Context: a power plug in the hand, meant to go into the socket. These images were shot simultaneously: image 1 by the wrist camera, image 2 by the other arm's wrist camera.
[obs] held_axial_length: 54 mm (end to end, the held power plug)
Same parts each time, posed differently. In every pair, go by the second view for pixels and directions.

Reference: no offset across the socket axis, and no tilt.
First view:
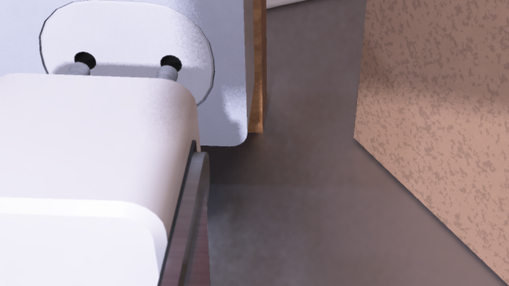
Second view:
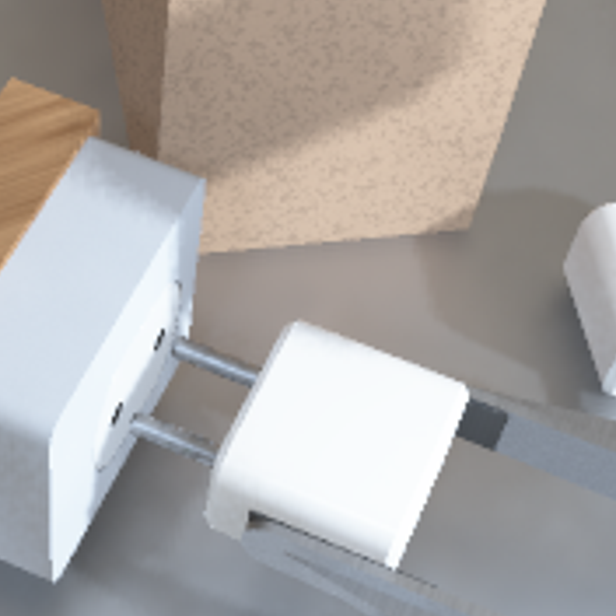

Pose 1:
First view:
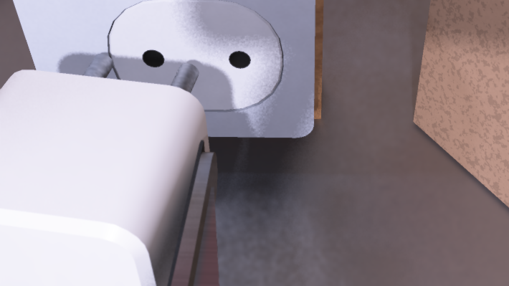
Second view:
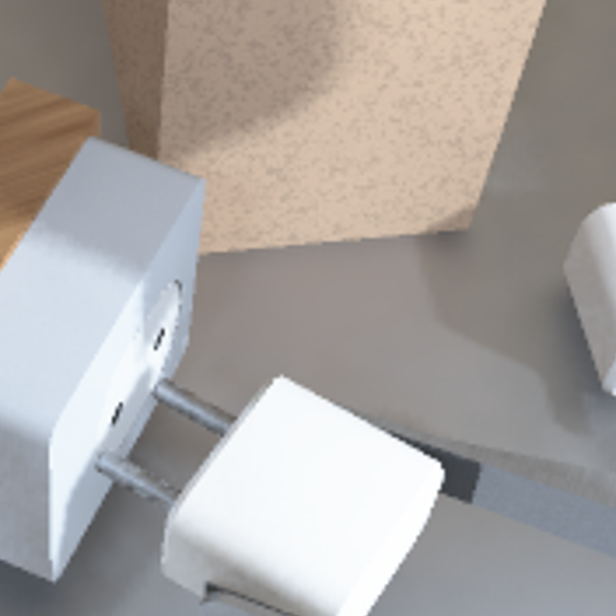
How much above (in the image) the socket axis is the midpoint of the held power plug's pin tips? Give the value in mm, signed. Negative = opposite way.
-8.4
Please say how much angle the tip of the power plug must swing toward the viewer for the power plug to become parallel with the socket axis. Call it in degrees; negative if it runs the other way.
4
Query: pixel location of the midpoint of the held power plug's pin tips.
(129,422)
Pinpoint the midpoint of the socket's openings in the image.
(138,376)
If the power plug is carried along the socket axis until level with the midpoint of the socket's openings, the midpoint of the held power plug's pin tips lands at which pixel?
(114,416)
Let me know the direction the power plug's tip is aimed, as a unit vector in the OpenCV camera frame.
[-0.84, -0.50, 0.24]

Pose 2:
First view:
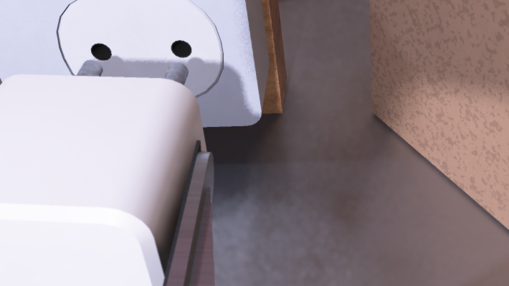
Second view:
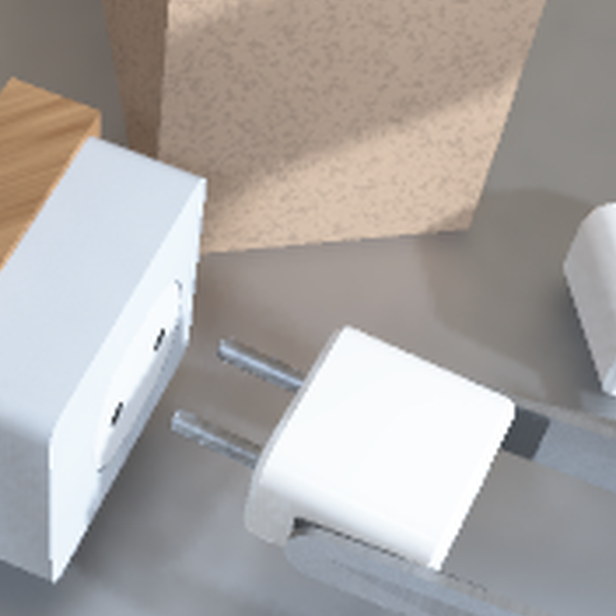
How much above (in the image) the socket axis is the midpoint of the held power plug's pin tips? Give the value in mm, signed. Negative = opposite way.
3.2
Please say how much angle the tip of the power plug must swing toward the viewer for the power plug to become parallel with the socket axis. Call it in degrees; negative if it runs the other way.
1
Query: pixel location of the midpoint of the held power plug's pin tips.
(198,382)
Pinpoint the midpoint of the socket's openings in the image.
(138,376)
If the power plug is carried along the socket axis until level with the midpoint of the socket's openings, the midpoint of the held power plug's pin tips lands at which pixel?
(143,360)
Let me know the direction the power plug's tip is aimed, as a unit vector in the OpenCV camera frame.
[-0.88, -0.43, 0.19]
